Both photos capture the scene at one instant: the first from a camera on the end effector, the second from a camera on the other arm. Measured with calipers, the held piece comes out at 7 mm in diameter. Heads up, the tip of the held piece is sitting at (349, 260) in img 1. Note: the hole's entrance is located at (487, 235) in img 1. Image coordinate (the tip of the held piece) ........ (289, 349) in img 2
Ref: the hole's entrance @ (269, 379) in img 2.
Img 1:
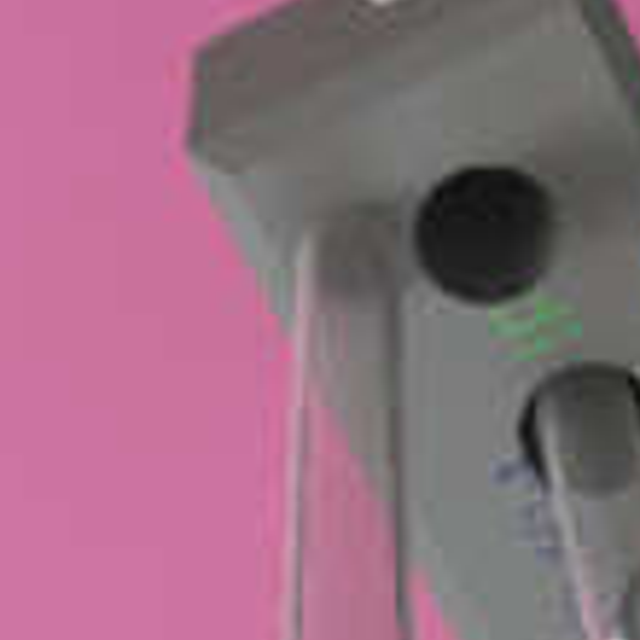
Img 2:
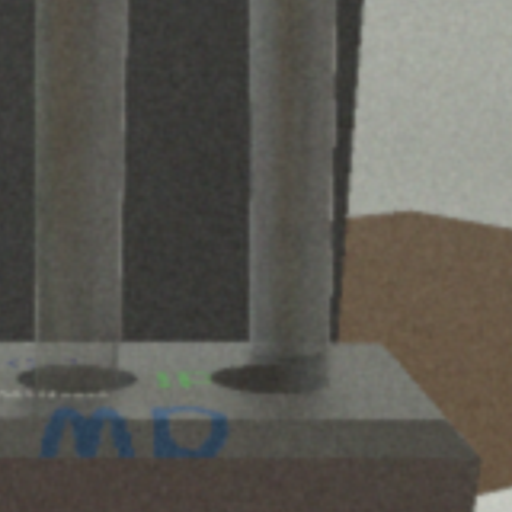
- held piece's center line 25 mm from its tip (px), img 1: (349, 409)
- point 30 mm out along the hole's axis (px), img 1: (521, 385)
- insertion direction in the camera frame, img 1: [-0.03, -0.26, 0.96]
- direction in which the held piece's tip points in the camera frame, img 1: [0.00, -0.32, 0.95]
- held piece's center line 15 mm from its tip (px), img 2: (291, 175)
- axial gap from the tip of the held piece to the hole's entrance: 0.4 mm
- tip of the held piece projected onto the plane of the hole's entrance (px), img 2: (289, 354)
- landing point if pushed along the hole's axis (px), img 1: (348, 258)

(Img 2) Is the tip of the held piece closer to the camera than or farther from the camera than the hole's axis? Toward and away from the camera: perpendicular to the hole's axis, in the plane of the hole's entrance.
farther

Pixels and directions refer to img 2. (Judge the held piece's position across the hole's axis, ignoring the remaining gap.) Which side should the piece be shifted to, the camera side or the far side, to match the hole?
The camera side, 9.6 mm.

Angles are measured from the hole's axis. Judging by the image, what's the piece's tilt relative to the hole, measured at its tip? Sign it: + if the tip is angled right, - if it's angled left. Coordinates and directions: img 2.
2.9°

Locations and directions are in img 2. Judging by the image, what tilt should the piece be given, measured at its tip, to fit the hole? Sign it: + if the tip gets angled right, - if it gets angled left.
-2.9°

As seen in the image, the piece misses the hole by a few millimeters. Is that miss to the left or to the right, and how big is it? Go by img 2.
To the right, 1.5 mm

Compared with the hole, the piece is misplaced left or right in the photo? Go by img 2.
Right

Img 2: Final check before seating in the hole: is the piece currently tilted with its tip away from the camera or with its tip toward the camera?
It is tilted with its tip 2.5° toward the camera.

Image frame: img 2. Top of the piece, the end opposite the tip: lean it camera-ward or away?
Camera-ward
